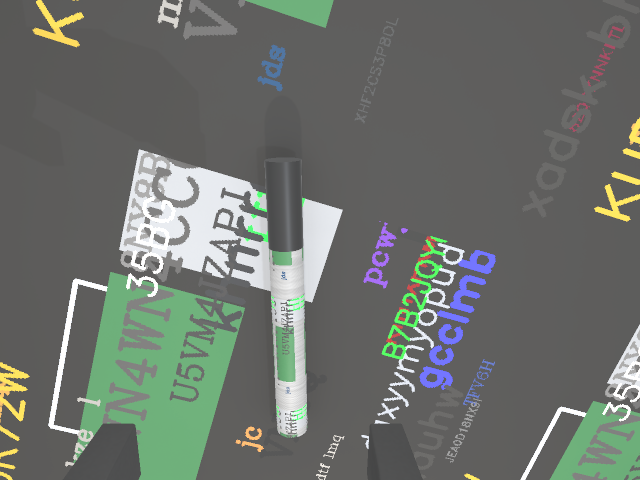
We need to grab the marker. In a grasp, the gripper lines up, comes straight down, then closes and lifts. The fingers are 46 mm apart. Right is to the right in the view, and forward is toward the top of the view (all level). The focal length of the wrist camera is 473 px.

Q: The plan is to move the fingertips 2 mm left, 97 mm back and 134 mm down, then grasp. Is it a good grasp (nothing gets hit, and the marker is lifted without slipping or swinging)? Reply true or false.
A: true

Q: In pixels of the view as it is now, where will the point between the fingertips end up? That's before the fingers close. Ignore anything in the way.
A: (285, 419)

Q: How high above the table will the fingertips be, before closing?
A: 5 mm
